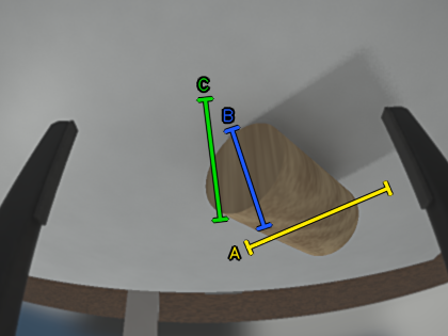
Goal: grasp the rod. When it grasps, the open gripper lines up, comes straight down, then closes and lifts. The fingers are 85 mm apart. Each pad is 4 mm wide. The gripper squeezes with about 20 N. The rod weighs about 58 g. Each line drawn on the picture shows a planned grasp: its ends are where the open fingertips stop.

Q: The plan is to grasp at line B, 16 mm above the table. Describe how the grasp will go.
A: It slips out as the fingers close.
